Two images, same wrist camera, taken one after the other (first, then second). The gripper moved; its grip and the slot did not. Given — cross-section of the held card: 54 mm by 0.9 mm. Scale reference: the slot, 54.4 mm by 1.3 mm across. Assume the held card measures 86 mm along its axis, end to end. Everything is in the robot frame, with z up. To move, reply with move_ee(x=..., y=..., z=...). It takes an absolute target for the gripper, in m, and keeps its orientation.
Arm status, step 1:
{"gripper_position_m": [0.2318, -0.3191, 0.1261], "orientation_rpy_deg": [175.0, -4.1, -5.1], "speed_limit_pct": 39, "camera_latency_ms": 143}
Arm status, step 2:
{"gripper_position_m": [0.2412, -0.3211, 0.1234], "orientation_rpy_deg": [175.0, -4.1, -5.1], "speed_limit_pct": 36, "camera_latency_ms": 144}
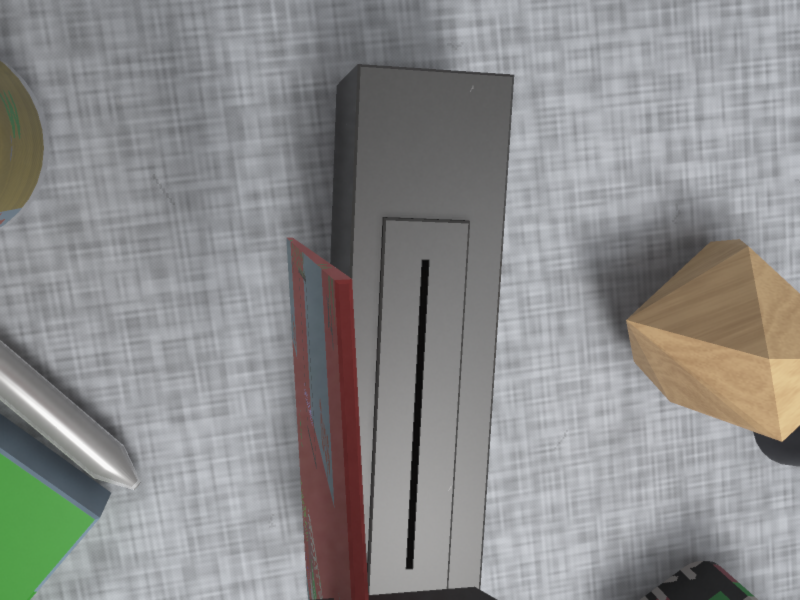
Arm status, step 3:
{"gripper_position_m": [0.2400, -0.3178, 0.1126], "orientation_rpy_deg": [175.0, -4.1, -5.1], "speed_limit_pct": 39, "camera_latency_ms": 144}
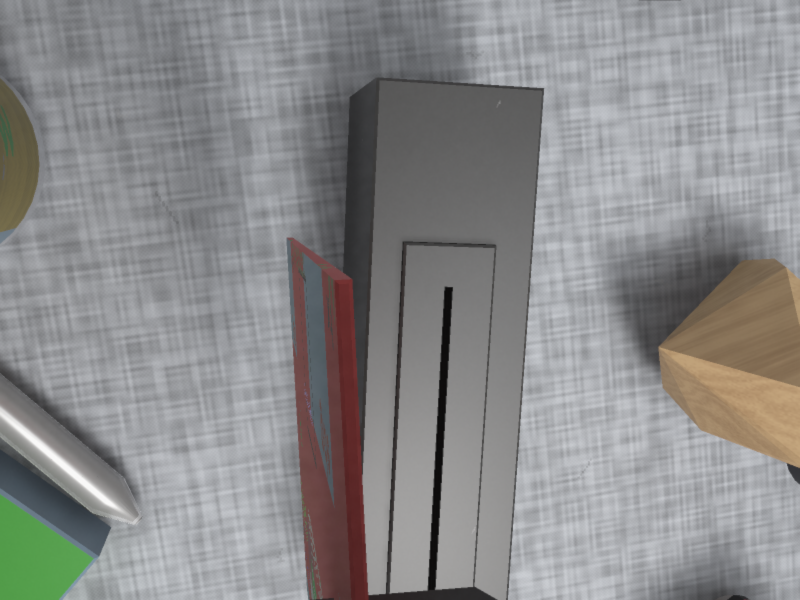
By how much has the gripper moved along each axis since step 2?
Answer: [-0.0012, 0.0033, -0.0108]
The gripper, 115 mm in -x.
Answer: move_ee(x=0.1250, y=-0.3178, z=0.1126)
